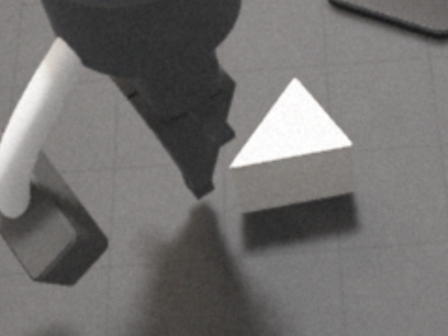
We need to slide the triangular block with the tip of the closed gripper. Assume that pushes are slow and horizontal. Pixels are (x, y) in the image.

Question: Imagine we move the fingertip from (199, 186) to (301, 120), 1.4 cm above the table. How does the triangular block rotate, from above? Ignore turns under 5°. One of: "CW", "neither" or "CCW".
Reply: CW
